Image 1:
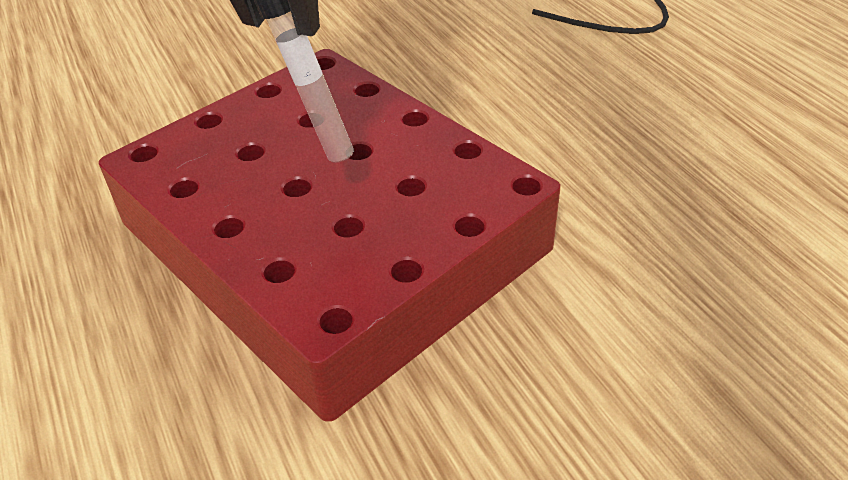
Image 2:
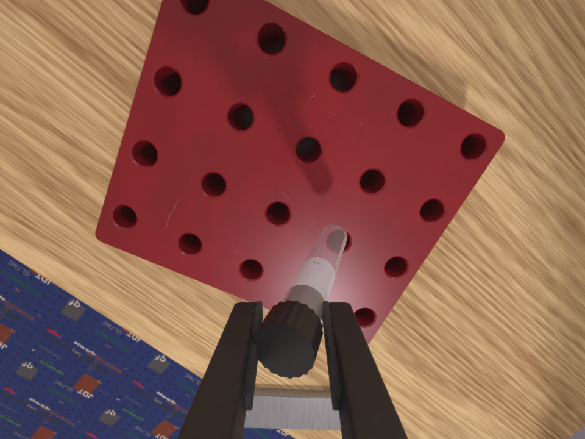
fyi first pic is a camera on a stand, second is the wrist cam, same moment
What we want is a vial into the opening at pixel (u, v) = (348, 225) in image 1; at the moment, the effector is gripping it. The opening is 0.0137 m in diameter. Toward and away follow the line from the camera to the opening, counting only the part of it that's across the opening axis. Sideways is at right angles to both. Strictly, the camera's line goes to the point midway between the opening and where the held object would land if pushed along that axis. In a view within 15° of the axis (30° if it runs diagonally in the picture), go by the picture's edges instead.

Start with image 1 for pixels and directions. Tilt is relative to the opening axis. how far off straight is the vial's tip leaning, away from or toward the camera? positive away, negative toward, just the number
-9°

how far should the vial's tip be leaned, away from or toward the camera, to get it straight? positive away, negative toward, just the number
+9°

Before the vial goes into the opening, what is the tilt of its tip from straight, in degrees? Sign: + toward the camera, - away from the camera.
+9°

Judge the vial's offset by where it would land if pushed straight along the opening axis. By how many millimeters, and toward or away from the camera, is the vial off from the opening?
16.4 mm away from the camera.

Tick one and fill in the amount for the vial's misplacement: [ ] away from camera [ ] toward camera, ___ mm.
Away from camera, 16.4 mm

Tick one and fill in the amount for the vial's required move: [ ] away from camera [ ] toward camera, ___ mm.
Toward camera, 16.4 mm

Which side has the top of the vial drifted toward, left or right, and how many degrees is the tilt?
Left, 14°

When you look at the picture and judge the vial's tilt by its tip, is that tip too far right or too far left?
The tip is too far right.

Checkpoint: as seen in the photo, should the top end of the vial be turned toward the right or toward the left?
right
